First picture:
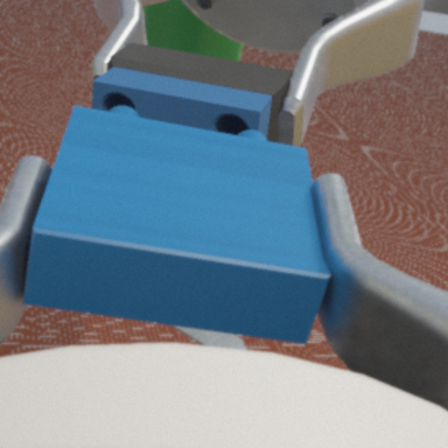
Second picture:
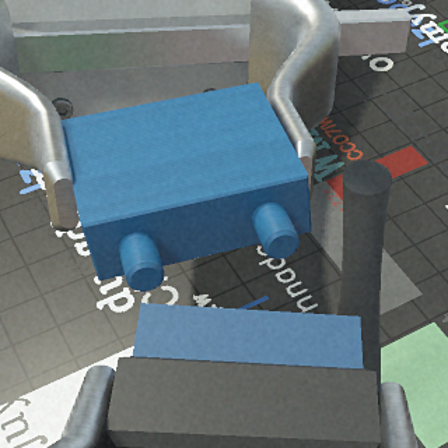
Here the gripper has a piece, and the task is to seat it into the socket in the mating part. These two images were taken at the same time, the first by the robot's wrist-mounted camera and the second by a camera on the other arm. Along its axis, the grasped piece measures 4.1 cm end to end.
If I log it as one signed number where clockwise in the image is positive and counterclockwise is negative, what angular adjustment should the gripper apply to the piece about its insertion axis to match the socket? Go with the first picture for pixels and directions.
-8°
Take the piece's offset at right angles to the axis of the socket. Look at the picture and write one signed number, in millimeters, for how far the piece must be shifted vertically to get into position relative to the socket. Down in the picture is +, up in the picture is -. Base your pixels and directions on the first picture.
+2.5 mm
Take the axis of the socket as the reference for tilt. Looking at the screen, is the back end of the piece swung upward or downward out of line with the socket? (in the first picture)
downward
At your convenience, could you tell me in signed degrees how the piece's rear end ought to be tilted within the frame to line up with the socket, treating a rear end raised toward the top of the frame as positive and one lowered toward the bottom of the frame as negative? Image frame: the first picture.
+9°
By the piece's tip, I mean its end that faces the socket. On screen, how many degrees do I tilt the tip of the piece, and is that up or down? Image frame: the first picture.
9°, down
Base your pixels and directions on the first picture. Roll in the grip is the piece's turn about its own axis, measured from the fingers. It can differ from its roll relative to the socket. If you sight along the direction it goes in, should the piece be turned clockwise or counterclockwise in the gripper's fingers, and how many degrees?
Counterclockwise, 8 degrees
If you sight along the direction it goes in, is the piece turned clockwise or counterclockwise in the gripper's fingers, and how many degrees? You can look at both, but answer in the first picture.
Clockwise, 8 degrees
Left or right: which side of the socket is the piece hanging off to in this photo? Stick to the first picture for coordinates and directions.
right
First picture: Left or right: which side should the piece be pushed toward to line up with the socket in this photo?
left
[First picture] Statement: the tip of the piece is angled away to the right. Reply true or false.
false
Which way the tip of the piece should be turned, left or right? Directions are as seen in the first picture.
It should be turned to the right.
